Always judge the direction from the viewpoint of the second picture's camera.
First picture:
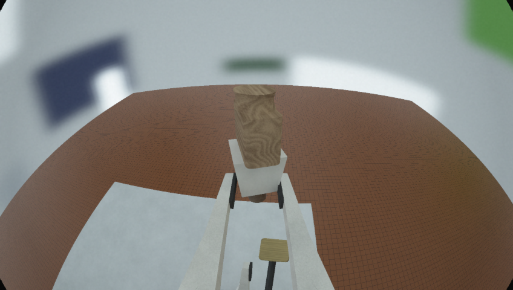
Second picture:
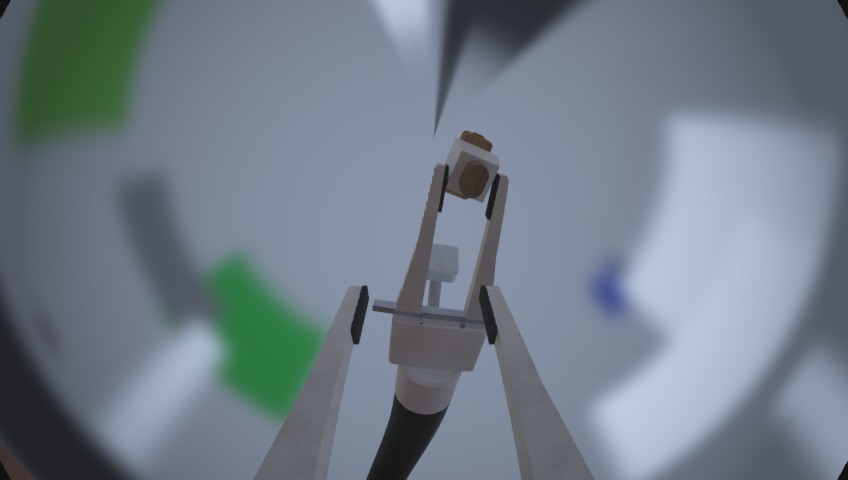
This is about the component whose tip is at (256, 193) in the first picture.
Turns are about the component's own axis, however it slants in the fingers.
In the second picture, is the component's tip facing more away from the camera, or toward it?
toward

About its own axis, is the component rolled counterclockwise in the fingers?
no

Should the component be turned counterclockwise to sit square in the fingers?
yes
